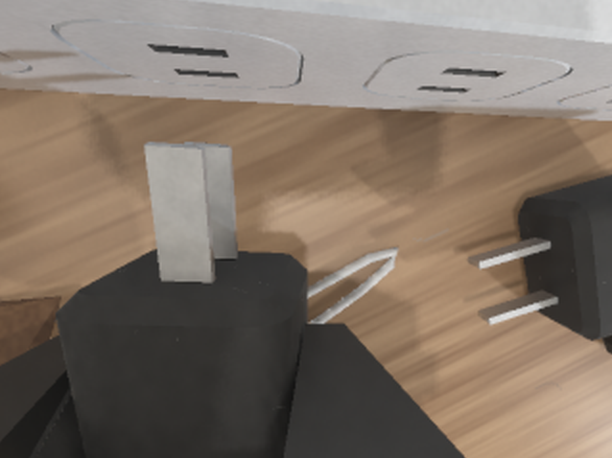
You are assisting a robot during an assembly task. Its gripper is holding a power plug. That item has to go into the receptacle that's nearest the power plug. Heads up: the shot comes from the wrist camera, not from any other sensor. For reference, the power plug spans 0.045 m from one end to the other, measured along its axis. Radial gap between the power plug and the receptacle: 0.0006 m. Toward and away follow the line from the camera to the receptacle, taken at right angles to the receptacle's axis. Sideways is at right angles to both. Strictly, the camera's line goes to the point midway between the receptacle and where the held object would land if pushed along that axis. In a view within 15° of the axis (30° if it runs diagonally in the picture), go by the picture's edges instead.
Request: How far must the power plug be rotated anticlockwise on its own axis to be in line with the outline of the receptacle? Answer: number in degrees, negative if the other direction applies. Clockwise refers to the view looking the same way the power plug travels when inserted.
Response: -8
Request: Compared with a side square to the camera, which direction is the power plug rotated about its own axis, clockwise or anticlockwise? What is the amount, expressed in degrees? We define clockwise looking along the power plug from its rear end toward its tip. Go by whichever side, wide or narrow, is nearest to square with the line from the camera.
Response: anticlockwise, 18 degrees
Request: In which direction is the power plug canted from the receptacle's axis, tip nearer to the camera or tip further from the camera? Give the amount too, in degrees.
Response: nearer, 5 degrees
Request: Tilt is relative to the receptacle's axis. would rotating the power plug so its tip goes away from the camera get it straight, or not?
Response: yes
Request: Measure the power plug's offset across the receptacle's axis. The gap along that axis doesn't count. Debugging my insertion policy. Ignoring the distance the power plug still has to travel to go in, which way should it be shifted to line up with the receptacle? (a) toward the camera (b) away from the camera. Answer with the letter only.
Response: b
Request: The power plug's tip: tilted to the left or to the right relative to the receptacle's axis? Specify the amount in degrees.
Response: right, 1 degree
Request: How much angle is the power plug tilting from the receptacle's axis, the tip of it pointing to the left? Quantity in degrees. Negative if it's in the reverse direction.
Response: -1
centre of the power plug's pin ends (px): (192, 143)
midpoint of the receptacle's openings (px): (199, 63)
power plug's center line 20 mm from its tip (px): (205, 289)
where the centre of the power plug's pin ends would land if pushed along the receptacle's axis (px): (183, 57)
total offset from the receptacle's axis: 2.9 mm
